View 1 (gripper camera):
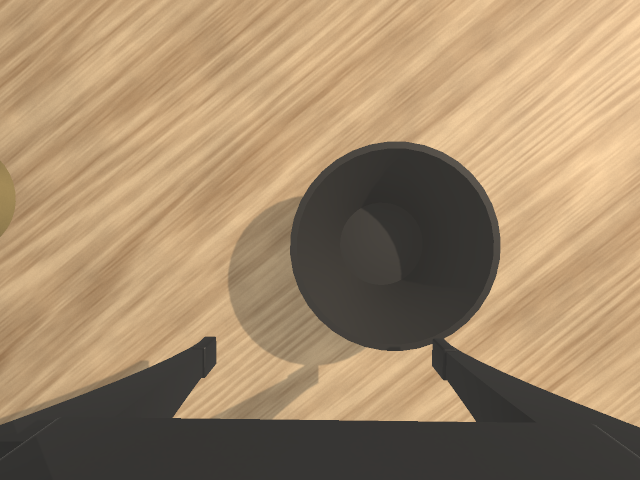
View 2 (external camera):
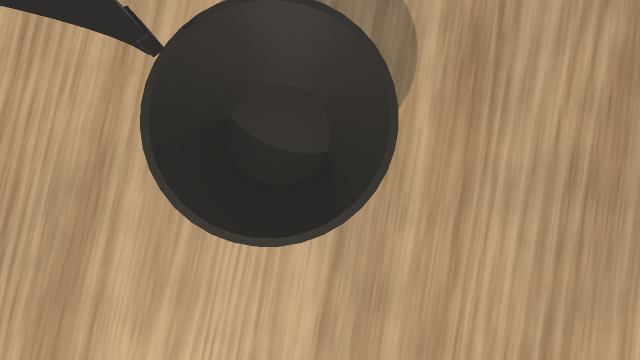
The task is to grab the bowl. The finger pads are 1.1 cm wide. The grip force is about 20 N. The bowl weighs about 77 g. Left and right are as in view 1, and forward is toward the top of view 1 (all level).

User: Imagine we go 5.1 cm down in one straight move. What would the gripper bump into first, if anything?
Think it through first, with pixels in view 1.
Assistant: Path of the gripper's tip: (323, 351) to (323, 320)
Height above the table: 5.8 cm to 0.7 cm
After 1.6 cm, a finger hits the bowl at (422, 345).
Answer: The bowl
